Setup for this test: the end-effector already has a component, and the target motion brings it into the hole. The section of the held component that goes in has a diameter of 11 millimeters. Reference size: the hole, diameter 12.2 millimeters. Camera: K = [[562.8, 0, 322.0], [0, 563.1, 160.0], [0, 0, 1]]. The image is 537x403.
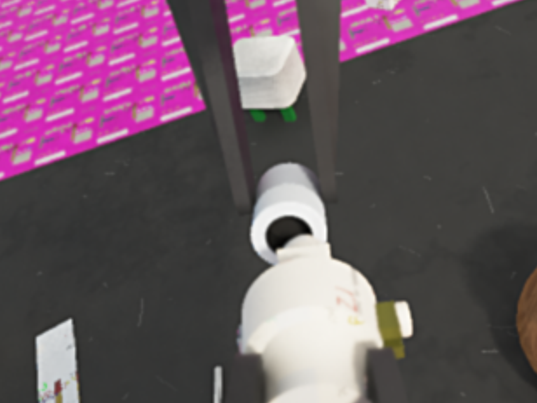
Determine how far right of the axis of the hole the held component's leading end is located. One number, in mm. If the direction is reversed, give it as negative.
+3.9
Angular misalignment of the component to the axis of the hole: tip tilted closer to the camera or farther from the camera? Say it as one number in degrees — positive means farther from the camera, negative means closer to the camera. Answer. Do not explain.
0
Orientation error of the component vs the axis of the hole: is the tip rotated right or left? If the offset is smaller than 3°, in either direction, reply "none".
none
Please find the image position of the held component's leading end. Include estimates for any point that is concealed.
(305, 251)
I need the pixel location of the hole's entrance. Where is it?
(289, 236)
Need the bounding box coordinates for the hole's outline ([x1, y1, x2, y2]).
[264, 214, 313, 257]
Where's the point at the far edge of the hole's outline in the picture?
(289, 257)
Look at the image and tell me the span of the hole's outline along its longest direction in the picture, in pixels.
50 px
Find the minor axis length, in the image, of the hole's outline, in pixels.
43 px
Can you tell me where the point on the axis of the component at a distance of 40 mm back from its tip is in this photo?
(314, 377)
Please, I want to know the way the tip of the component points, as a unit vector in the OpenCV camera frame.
[-0.07, -0.39, 0.92]
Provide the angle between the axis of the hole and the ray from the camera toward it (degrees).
31°
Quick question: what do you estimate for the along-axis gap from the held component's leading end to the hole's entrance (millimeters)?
6.0 mm
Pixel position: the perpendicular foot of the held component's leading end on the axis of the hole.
(288, 249)
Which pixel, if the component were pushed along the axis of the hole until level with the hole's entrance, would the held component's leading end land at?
(304, 238)
